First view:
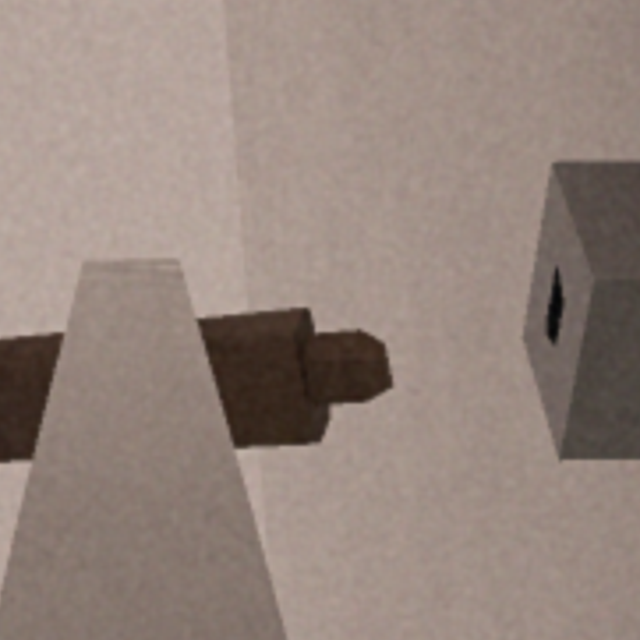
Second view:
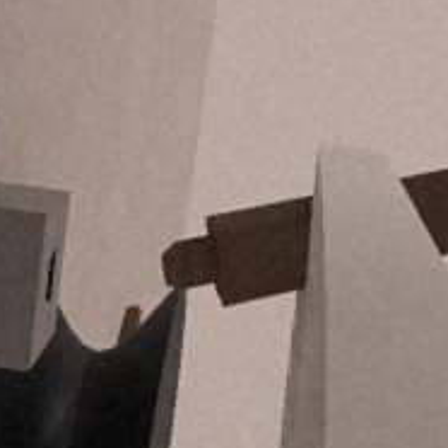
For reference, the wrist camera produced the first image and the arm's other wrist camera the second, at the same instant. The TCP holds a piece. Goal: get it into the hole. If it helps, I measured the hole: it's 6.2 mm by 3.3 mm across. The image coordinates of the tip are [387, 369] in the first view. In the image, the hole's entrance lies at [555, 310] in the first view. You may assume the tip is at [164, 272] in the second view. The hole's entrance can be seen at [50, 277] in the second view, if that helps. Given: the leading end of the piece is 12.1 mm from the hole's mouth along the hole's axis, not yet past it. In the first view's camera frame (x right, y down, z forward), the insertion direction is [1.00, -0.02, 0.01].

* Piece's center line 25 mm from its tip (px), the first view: [63, 395]
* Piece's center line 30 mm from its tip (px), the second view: [429, 215]
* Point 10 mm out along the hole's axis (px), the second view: [144, 289]
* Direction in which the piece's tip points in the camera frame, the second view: [-0.95, 0.19, -0.26]
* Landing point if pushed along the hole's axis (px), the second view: [48, 257]
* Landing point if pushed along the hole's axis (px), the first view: [558, 365]
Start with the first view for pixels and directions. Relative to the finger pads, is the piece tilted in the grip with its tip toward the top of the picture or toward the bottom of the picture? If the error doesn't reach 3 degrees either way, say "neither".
Up
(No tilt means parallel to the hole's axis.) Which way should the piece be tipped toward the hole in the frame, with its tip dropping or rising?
dropping
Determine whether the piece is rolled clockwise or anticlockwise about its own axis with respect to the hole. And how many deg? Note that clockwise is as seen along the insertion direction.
Anticlockwise, 15 degrees
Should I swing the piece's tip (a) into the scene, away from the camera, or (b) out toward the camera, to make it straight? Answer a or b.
a
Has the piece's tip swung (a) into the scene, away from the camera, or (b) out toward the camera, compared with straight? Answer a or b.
b
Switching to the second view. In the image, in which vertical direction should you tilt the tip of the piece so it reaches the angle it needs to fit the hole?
Up
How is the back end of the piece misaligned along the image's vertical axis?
Tilted up
